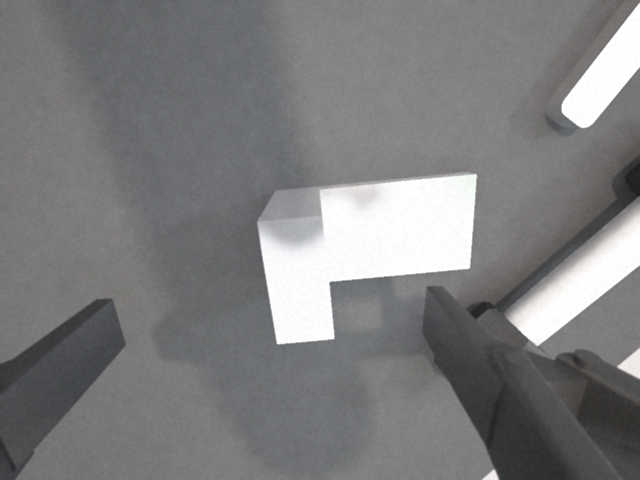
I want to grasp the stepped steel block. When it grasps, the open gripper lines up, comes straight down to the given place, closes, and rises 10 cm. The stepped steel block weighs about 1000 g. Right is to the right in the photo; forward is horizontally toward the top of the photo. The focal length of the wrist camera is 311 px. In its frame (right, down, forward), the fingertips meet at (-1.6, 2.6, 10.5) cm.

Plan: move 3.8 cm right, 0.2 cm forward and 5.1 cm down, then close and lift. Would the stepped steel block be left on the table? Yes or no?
No

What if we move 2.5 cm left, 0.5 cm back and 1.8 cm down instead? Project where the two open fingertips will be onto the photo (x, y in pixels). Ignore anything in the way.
(86, 308) and (346, 298)

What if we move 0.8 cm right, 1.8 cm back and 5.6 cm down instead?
(205, 290) and (399, 282)
